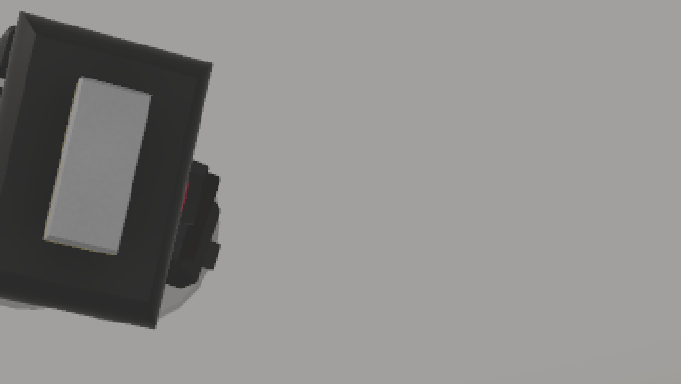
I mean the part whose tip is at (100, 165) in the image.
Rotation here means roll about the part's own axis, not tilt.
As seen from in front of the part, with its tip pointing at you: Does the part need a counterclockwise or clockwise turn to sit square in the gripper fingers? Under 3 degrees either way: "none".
Clockwise
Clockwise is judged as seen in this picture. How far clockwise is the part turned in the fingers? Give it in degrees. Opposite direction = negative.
-6
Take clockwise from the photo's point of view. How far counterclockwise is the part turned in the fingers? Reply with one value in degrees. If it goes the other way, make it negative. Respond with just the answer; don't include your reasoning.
6
